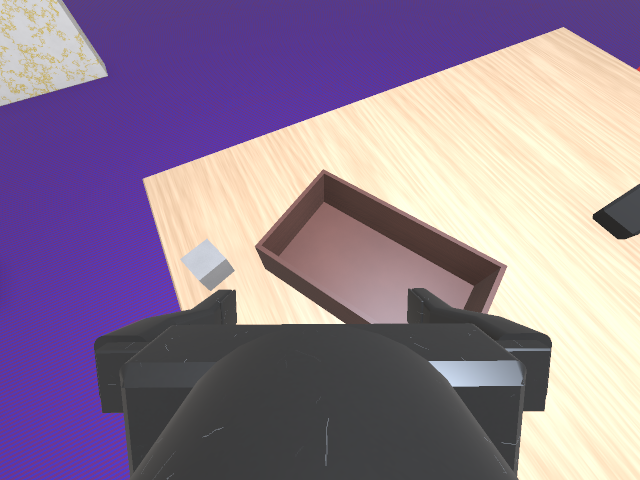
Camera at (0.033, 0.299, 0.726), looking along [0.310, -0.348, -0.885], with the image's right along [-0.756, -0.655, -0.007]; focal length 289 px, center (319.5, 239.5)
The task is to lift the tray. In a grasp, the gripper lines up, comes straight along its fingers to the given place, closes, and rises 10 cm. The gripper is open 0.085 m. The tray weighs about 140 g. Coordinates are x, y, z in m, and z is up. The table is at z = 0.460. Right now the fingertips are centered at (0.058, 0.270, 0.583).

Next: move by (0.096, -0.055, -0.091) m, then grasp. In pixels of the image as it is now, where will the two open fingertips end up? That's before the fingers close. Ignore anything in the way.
(238, 222) and (328, 221)

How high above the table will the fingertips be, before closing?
0.032 m

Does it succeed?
Yes

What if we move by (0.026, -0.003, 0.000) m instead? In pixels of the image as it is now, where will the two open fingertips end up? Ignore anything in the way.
(208, 269) and (368, 268)

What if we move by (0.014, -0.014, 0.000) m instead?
(238, 269) and (398, 268)
